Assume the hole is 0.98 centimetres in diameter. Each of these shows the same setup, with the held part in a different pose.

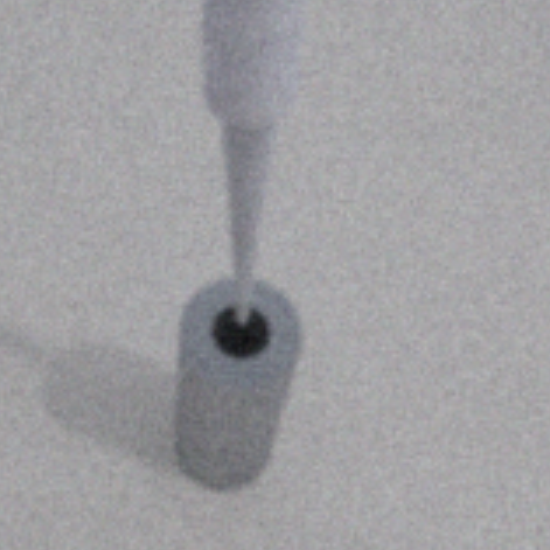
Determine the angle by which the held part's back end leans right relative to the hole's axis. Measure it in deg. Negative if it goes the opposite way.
-4

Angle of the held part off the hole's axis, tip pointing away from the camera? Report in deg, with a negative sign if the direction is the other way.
-4

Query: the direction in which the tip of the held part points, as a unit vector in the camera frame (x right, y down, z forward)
[0.03, 0.51, 0.86]

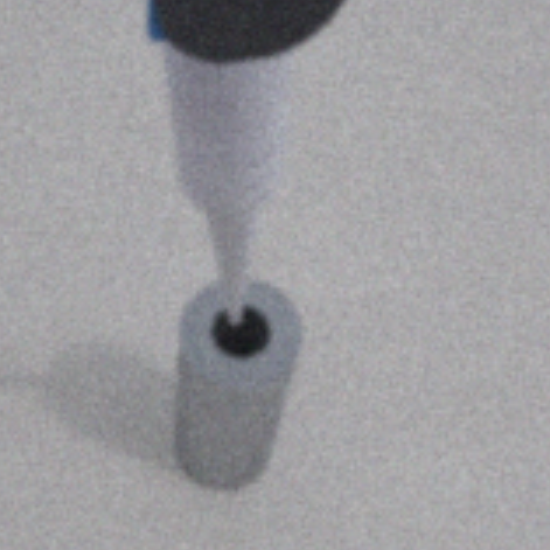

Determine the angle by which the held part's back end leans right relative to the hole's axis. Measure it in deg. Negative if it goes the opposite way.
-3

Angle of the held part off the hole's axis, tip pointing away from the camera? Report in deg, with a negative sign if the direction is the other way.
9

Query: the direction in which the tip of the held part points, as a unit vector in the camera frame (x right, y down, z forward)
[0.05, 0.30, 0.95]

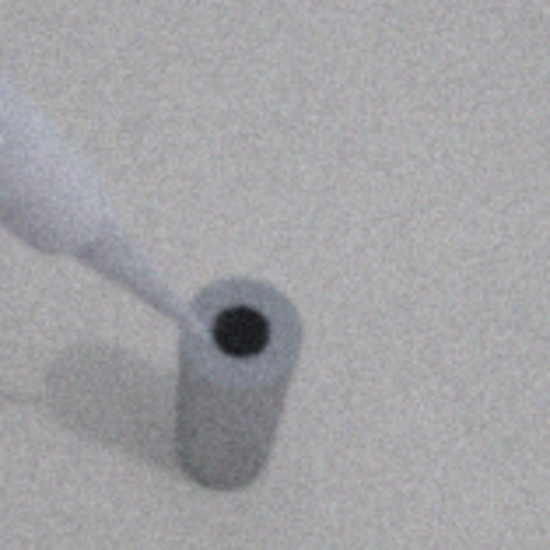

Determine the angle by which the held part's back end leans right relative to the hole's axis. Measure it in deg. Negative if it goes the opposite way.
-18

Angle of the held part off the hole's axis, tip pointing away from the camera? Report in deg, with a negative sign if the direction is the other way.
12

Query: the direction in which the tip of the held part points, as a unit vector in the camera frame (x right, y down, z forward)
[0.32, 0.28, 0.91]

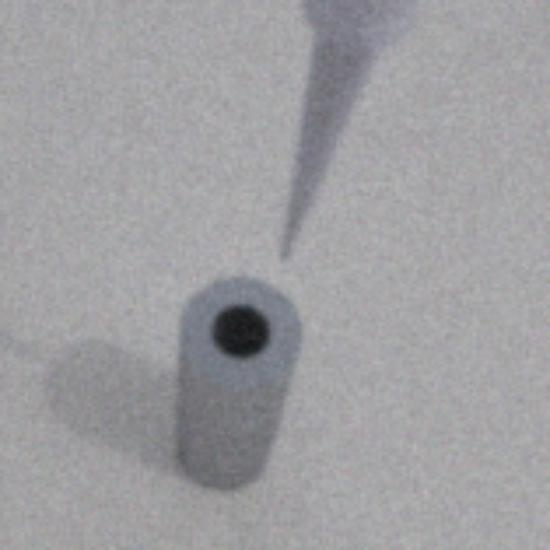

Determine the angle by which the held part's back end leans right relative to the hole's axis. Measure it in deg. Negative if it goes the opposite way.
2

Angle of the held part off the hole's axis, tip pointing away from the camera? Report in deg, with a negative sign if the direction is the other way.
2

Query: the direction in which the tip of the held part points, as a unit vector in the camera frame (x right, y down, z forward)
[-0.05, 0.40, 0.91]

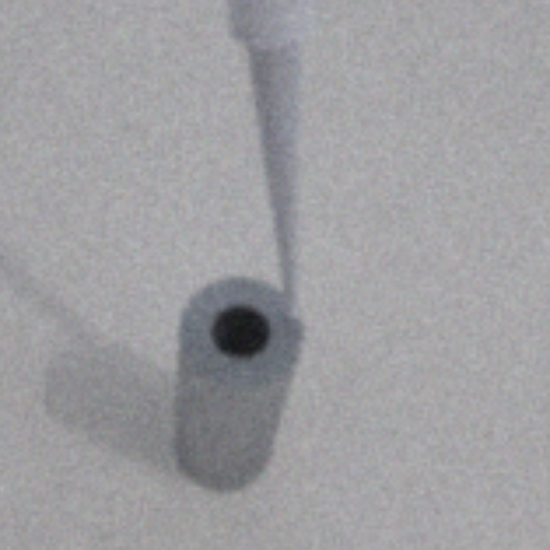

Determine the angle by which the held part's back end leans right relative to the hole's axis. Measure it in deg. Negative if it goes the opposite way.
-12

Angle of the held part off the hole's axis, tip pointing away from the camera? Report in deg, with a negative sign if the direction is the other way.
-17

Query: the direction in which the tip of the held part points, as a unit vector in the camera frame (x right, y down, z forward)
[0.12, 0.71, 0.70]

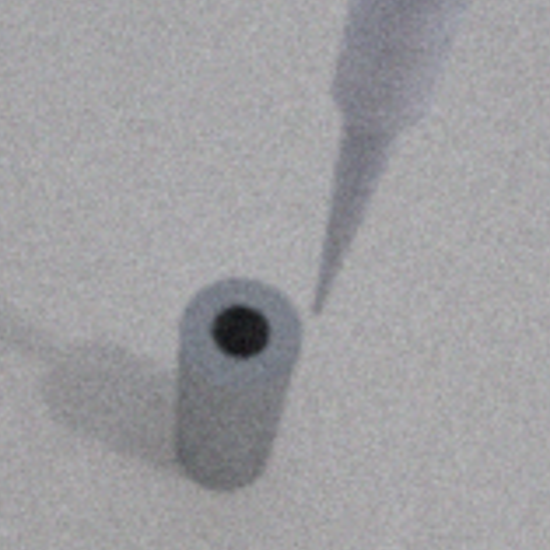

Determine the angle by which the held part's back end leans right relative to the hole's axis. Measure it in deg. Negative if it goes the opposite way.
0

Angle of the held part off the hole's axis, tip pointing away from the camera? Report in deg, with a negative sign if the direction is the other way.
0

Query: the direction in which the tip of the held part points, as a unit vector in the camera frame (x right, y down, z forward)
[-0.03, 0.45, 0.90]

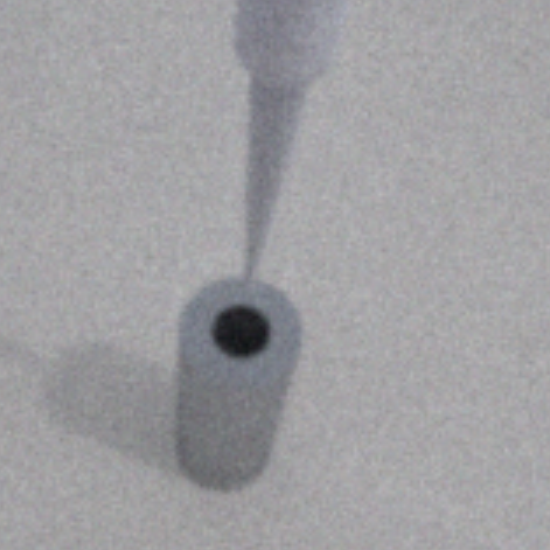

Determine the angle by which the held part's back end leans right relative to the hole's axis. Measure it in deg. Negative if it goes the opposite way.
0

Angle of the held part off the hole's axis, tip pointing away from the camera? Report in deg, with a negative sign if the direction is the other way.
0

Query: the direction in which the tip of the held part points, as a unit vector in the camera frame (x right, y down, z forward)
[-0.02, 0.44, 0.90]

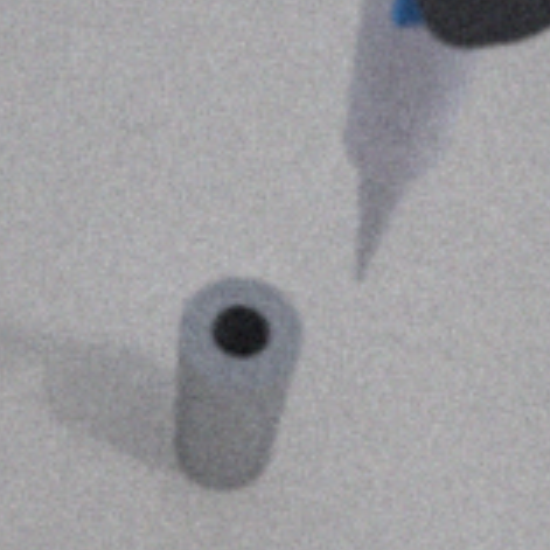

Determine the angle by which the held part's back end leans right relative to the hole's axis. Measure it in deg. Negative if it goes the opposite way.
-3

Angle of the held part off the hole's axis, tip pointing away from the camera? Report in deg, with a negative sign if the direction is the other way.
13

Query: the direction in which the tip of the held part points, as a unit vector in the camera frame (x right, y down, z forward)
[0.08, 0.25, 0.96]
